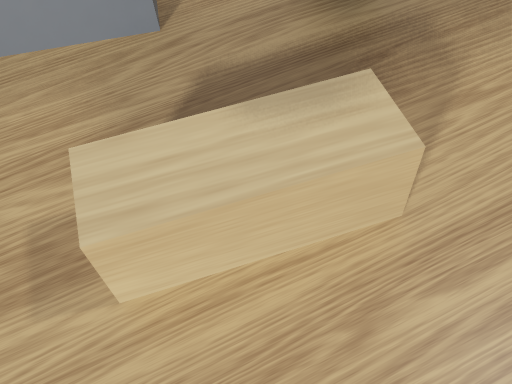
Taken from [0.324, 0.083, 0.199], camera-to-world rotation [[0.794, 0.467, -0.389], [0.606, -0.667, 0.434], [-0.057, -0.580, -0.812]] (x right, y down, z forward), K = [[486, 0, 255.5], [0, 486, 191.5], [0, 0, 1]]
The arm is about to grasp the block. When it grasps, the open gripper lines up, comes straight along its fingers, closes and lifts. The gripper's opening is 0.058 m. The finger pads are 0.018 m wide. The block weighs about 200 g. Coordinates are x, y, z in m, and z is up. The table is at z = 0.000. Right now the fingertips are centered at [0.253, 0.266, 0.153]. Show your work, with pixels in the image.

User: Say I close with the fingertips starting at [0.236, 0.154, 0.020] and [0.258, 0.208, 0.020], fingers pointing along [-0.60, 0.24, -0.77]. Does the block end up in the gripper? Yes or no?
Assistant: Open fingertips: [217, 227] and [327, 169]
Their height above the table: 0.020 m
Way in: a finger hits the block at [382, 159].
Answer: No
